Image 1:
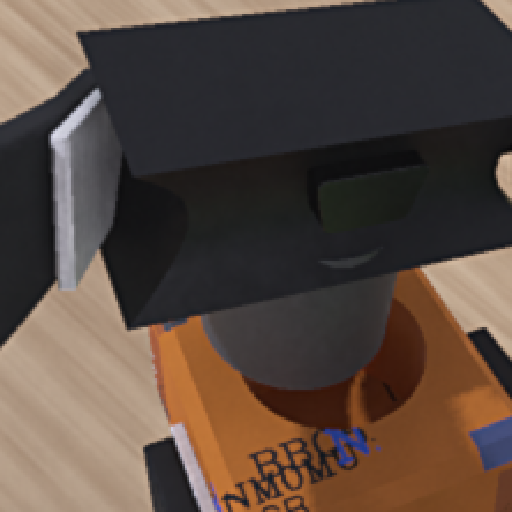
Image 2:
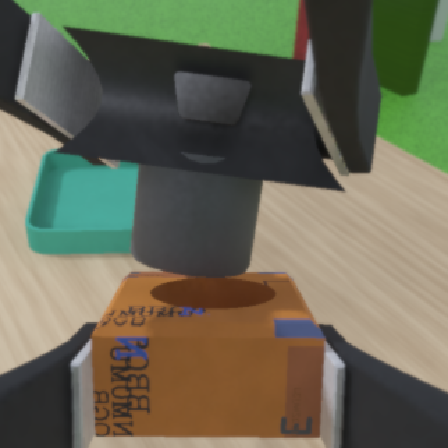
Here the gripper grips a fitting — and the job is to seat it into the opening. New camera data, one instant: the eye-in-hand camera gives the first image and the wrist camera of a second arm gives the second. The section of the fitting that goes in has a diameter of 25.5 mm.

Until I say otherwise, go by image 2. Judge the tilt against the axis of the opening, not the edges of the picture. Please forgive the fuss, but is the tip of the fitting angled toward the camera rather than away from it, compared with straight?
No
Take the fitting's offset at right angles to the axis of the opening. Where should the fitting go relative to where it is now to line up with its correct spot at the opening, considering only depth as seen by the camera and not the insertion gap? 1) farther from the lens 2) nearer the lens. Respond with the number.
2
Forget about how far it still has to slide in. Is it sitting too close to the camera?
No
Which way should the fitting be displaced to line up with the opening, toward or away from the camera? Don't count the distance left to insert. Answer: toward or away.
toward
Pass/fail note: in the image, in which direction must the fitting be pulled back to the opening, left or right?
Right
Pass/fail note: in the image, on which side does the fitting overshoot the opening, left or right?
Left
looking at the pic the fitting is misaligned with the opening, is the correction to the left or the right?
to the right
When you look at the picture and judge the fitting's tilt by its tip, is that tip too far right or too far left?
The tip is too far left.
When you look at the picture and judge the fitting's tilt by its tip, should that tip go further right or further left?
The tip should go further right.
